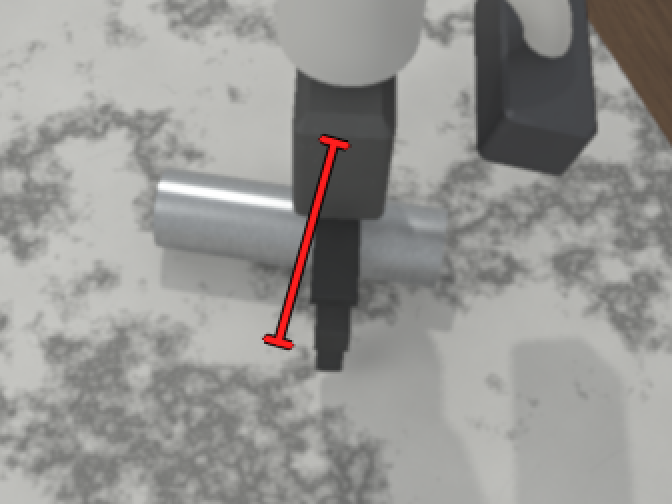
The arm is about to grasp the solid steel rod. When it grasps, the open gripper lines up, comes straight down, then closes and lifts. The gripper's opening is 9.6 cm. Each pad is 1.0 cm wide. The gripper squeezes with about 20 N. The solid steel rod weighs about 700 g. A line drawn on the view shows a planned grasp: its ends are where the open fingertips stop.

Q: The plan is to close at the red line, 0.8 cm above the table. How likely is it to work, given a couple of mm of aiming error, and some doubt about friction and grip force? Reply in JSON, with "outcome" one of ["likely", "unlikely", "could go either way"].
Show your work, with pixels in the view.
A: Open fingertips: [278, 341] and [334, 142]
Way in: clear.
The fingers overlap it by 2.4 cm from their tips.
Width at the pads: 3.2 cm
Once gripped, the pads press on it head-on.
Weight: about 700 g
Center of mass: [301, 227], 0.2 cm horizontally from the middle of where it's gripped
The pads can hold that.
Answer: {"outcome": "likely"}
